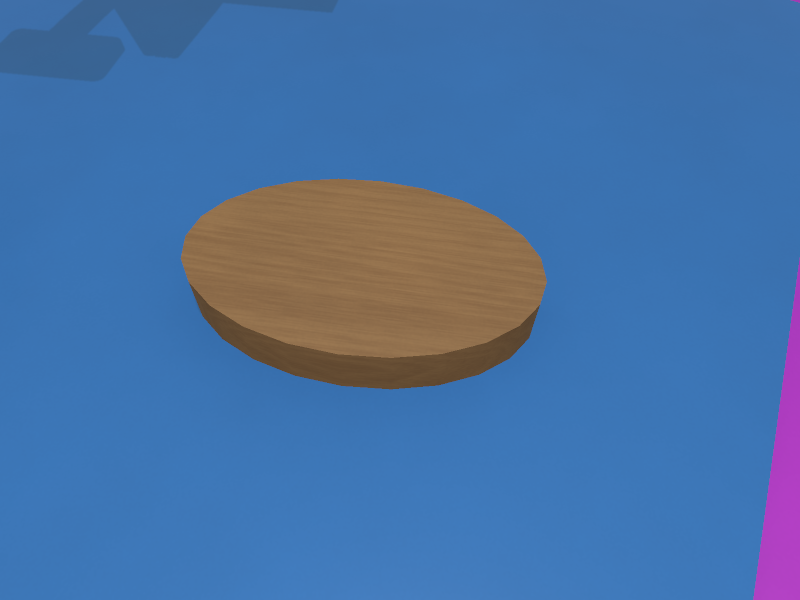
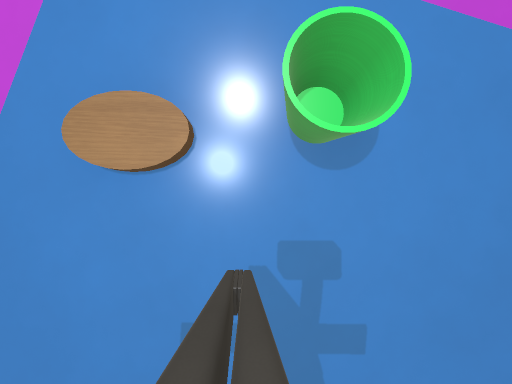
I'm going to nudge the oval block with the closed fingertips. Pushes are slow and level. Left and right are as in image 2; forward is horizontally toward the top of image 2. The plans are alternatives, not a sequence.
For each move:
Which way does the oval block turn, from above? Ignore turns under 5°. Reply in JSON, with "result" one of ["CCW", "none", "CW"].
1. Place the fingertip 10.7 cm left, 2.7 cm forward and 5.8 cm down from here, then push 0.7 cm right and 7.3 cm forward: {"result": "CW"}
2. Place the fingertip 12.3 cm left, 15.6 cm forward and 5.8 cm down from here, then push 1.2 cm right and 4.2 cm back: {"result": "CCW"}
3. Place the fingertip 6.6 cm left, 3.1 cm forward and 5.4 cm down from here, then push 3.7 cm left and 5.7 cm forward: {"result": "CW"}
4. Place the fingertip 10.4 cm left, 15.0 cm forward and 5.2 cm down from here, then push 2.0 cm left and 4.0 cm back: {"result": "CCW"}
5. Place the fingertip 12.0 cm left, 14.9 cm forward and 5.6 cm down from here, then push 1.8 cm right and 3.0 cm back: {"result": "none"}
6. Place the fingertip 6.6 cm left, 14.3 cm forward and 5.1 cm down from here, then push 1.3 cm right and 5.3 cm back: {"result": "CW"}
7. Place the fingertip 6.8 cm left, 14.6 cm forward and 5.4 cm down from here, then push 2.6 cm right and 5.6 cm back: {"result": "CW"}
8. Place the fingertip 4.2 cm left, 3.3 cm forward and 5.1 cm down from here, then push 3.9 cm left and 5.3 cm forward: {"result": "none"}
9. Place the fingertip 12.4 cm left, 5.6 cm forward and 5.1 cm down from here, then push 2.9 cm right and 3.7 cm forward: {"result": "none"}
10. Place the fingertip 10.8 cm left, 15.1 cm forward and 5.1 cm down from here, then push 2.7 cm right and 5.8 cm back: {"result": "CW"}
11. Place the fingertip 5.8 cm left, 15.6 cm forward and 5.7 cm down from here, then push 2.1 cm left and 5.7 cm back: {"result": "CW"}
